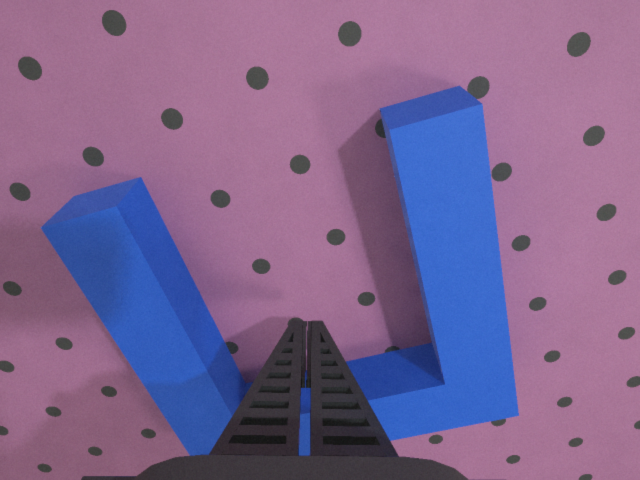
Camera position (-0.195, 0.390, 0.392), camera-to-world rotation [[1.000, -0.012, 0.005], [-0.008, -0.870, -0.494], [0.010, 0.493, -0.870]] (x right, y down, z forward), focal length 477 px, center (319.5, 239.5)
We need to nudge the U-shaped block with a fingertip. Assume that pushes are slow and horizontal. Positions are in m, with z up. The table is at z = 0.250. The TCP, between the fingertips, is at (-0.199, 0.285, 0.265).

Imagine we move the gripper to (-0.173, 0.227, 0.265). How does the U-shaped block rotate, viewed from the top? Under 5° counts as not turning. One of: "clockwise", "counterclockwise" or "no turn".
no turn

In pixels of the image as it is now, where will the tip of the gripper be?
(376, 436)

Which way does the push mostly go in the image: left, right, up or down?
down

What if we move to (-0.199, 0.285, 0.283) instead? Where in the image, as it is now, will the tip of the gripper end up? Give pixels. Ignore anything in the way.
(306, 363)

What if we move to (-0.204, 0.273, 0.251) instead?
(296, 326)
